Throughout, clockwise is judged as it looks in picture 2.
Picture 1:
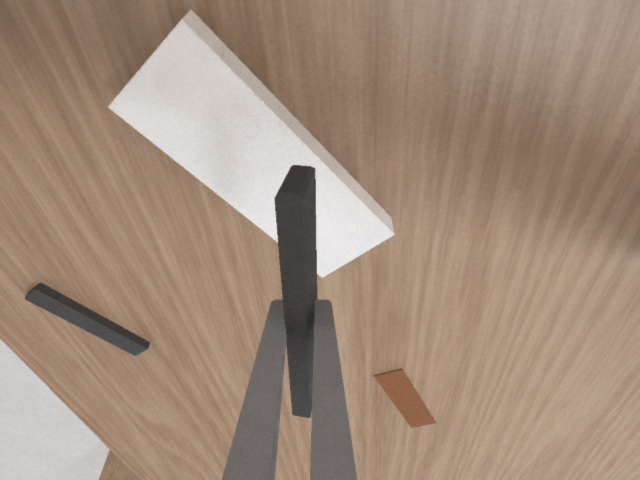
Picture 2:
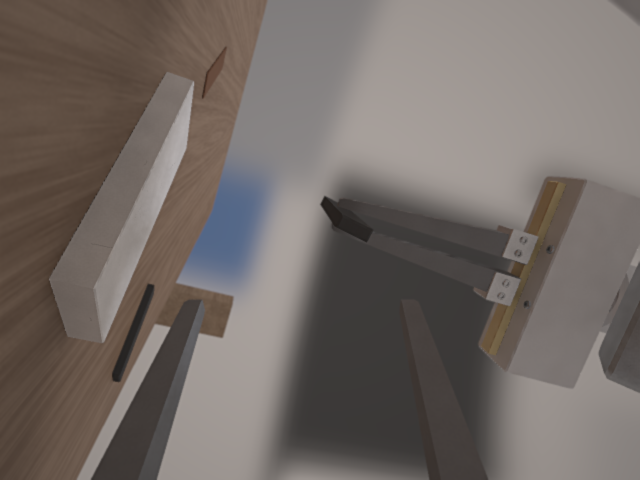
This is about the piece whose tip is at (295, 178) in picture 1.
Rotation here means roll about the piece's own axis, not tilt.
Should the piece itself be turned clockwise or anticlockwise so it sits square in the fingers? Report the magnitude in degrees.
anticlockwise, 10°

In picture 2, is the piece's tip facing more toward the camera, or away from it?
toward
